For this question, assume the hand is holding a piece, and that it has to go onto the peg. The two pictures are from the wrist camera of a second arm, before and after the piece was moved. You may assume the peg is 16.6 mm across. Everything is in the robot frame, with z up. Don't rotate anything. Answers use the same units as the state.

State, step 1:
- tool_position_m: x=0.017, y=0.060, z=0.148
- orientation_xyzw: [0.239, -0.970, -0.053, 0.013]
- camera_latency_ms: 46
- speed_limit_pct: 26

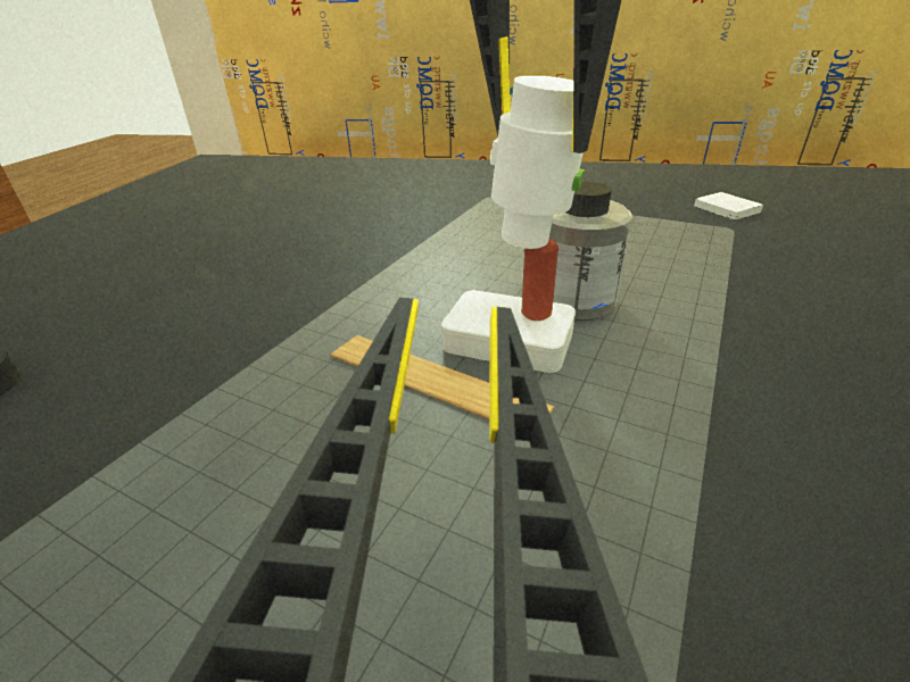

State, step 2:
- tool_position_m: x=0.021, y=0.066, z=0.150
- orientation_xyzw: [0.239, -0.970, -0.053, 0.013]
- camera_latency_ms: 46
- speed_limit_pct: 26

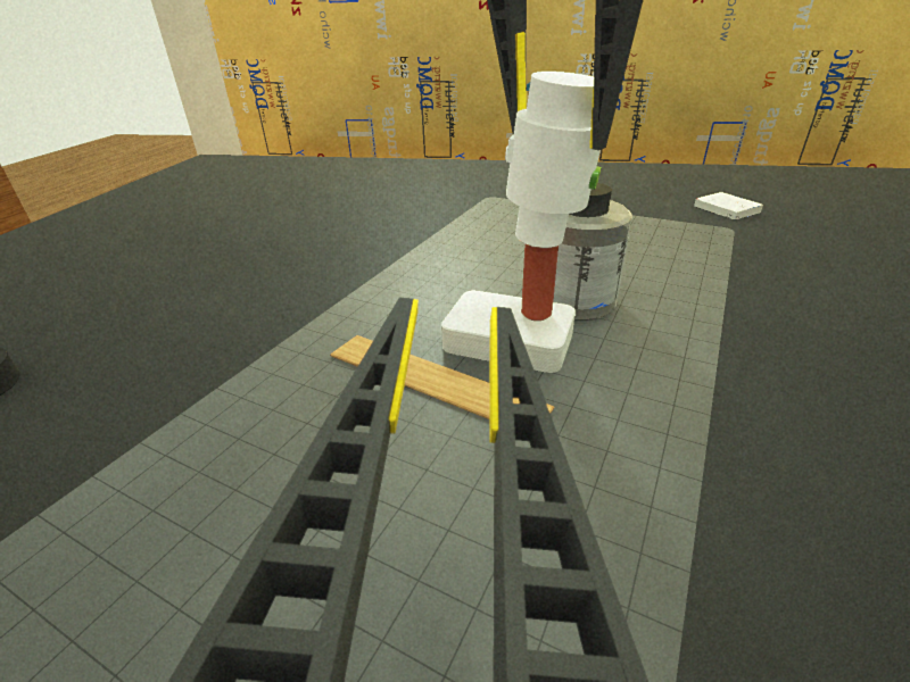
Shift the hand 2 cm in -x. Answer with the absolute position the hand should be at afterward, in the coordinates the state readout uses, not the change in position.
x=0.001, y=0.066, z=0.150
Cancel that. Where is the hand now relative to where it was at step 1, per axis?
x=0.004, y=0.006, z=0.002
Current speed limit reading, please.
26%
